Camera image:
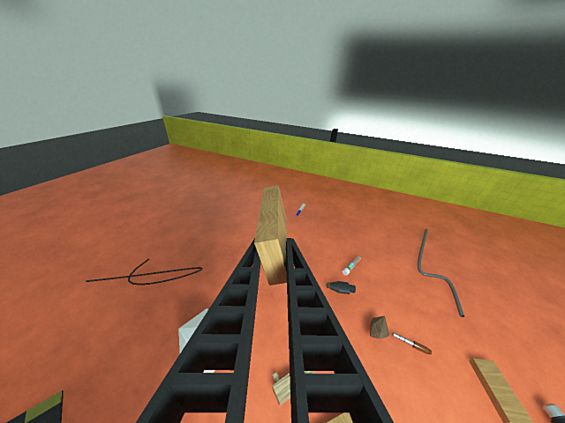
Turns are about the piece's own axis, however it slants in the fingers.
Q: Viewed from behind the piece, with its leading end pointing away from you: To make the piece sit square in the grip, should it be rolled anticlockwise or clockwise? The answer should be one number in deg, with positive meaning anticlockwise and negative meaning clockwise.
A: -15
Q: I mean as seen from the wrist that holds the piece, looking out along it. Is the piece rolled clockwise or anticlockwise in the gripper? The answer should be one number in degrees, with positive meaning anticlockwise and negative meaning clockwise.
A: 15
